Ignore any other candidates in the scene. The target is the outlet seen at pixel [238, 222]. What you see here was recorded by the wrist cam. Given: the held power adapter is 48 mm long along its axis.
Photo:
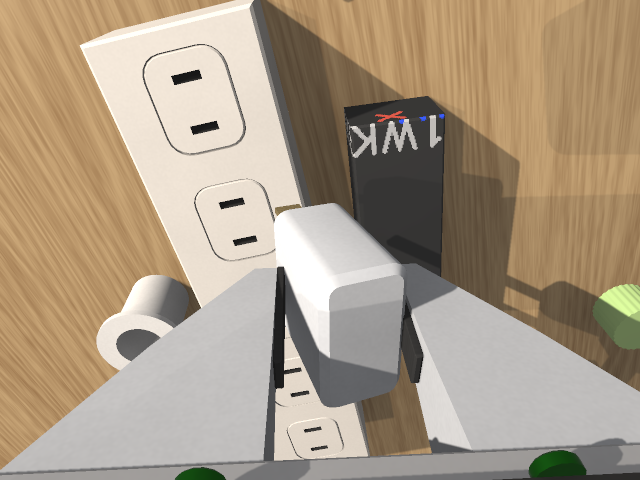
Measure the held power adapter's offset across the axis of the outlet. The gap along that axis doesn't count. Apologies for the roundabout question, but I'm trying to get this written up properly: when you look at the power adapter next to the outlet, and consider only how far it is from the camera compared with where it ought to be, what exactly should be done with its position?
Move it farther from the camera

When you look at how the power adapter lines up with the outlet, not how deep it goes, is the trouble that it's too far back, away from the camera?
No

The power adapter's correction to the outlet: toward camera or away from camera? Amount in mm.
Away from camera, 6.9 mm.

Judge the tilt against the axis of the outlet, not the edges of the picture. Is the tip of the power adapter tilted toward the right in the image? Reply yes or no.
no

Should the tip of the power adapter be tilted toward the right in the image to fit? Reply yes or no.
yes

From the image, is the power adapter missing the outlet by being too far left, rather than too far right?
No

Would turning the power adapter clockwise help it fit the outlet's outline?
No.

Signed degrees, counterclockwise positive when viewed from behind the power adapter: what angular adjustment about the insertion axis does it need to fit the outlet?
+12

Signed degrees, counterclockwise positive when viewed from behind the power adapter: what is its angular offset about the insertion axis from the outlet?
-12

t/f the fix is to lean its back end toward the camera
false

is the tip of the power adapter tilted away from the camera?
yes
